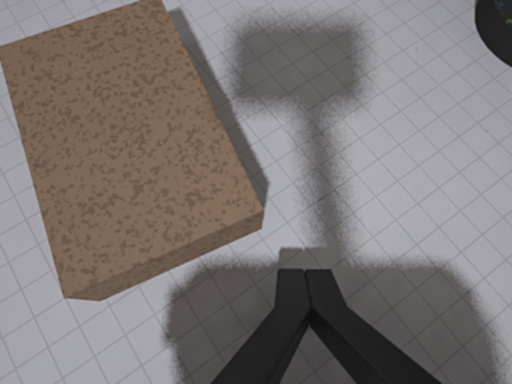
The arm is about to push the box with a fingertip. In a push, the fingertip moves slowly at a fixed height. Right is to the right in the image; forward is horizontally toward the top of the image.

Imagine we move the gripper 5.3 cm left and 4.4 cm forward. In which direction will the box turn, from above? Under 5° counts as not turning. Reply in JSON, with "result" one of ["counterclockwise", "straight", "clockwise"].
{"result": "straight"}

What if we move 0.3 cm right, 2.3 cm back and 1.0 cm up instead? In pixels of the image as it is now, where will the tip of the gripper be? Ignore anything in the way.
(321, 353)

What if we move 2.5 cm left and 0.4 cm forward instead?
(235, 269)
